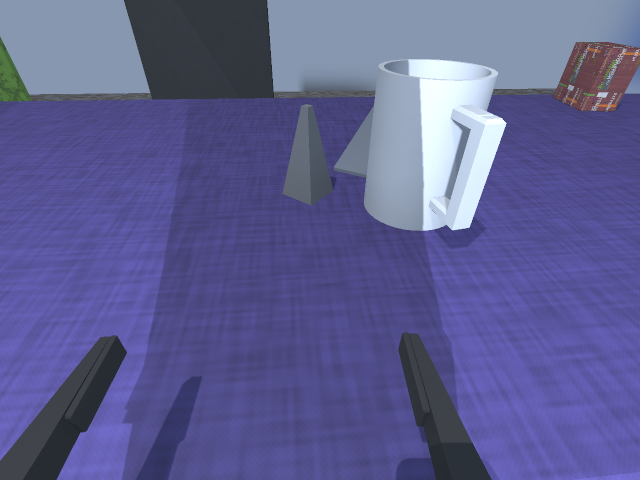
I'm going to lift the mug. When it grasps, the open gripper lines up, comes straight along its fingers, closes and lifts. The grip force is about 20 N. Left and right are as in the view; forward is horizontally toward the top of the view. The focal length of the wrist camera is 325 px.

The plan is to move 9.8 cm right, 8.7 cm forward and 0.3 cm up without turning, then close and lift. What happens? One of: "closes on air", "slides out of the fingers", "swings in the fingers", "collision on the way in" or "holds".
closes on air

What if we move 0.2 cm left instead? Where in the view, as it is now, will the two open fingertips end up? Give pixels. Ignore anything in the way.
(117, 343) and (394, 340)

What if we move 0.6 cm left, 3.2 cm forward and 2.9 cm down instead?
(166, 320) and (362, 318)

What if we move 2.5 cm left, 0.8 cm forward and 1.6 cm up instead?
(35, 289) and (324, 287)

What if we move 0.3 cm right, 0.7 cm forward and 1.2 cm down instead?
(152, 346) and (399, 343)

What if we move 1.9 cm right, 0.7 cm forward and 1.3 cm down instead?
(198, 349) and (442, 347)

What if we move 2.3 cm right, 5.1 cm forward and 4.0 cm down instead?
(242, 304) and (412, 303)

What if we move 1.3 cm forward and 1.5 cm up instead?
(126, 281) and (399, 280)
